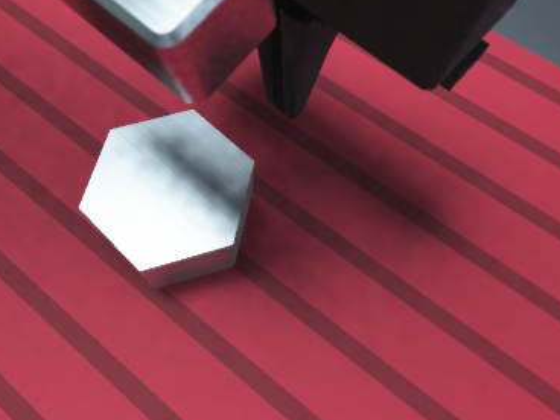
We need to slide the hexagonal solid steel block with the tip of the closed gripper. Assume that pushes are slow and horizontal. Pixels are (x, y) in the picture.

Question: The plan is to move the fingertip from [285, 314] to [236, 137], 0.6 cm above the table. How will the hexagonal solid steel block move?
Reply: It slides, and turns counterclockwise by about 25° (seen from above).
